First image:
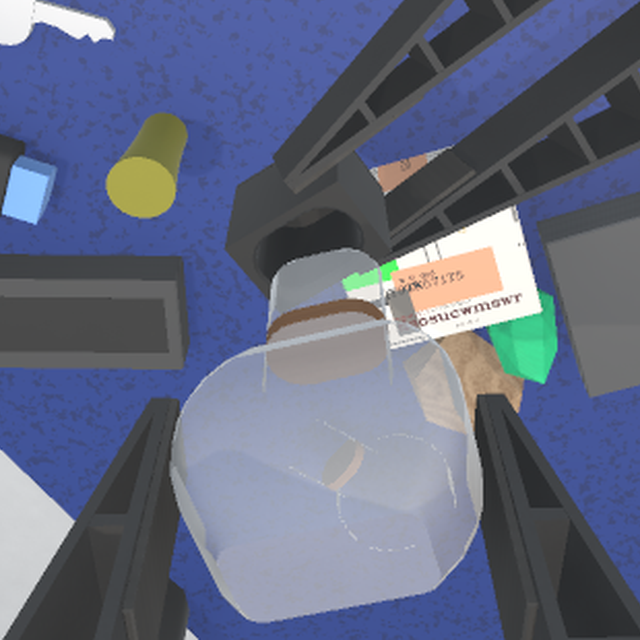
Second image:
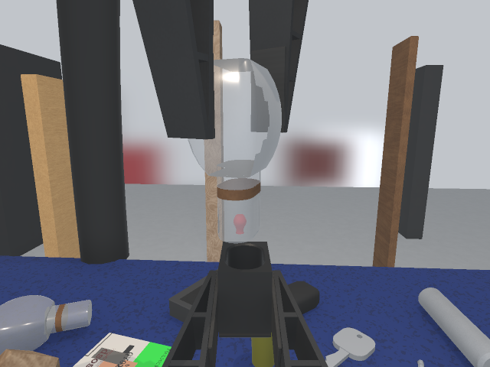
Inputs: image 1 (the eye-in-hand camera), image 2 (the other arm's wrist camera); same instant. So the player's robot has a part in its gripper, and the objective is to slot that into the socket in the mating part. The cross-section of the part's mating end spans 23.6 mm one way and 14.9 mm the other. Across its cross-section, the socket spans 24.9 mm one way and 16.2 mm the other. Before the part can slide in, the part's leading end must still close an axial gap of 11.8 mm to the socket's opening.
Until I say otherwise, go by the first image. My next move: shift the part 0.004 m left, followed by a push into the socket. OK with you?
No. Turn the part 19° counterclockwise, as seen from its rear end. Then make that move, and push it straight in.
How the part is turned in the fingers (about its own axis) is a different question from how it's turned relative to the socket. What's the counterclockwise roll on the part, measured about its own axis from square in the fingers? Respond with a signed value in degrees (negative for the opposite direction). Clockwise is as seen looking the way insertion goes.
+15
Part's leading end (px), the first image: (326, 281)
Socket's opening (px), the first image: (308, 250)
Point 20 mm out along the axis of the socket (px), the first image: (306, 305)
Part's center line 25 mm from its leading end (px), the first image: (327, 361)
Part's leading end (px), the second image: (239, 233)
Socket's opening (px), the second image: (245, 255)
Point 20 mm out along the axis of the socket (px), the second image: (245, 212)
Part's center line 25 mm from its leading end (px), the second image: (239, 175)
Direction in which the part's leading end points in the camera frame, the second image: [0.00, 0.98, 0.21]
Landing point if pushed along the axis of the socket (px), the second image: (239, 258)
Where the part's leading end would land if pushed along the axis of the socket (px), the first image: (326, 250)
